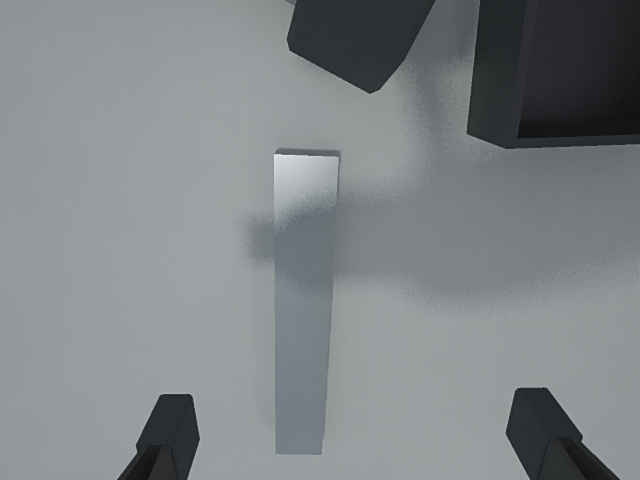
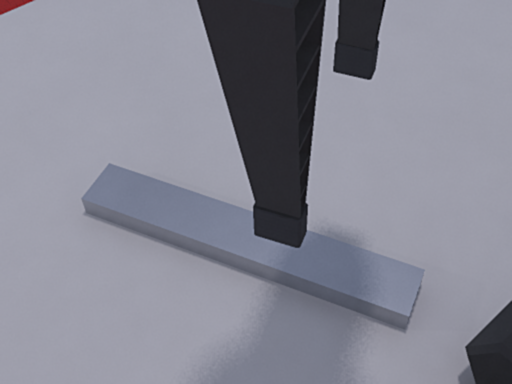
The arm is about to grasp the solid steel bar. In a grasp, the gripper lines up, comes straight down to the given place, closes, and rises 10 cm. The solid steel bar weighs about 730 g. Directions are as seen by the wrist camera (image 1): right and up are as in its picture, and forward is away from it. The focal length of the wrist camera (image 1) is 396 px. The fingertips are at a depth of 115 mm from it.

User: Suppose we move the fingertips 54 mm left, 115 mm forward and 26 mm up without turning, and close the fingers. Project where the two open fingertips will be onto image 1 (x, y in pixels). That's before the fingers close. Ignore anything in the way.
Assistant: (165, 283) and (321, 281)

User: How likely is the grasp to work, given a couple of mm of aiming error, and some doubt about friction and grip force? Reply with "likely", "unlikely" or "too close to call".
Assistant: unlikely

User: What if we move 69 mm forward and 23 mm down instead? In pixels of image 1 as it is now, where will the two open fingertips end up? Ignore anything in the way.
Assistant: (242, 401) and (438, 397)

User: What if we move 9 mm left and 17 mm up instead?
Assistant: (165, 359) and (477, 354)

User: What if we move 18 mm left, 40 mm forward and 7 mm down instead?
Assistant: (183, 389) and (415, 385)

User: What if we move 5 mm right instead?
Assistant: (212, 417) and (524, 411)
